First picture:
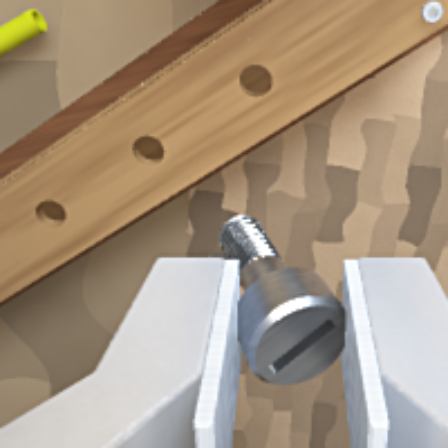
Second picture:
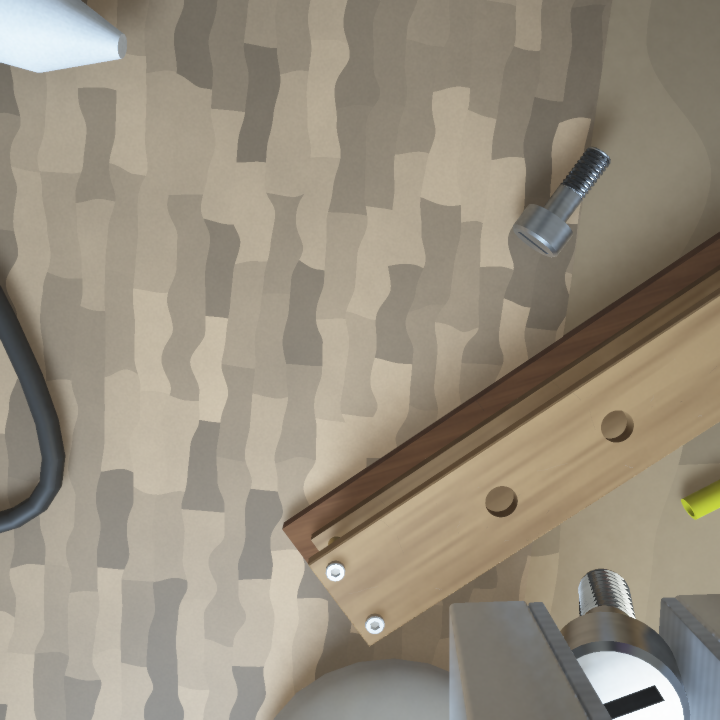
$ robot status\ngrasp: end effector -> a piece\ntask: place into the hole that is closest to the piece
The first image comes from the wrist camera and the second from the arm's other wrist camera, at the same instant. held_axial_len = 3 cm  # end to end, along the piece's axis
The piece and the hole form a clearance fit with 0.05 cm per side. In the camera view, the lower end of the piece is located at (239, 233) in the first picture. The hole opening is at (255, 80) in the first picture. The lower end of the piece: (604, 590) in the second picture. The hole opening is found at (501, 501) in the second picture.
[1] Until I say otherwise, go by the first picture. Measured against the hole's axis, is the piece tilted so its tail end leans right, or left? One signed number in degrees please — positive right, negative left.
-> 21

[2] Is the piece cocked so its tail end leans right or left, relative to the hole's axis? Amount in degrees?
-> 21° right

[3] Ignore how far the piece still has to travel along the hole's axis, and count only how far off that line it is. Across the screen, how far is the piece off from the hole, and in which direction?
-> 2.6 mm to the right

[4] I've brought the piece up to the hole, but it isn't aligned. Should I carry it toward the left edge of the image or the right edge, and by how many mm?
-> The left edge, 2.6 mm

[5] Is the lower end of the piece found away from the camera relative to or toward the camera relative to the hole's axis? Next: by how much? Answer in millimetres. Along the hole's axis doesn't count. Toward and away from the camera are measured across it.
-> 10.6 mm away

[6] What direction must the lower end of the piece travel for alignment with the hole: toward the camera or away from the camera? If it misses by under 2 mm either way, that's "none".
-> toward
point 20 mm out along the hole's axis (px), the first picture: (251, 102)
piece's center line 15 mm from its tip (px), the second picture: (609, 639)
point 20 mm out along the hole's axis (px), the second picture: (523, 533)
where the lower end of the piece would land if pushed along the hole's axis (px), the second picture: (500, 463)
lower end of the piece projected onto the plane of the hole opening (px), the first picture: (258, 119)

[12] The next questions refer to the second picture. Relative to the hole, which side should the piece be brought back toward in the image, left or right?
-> Right
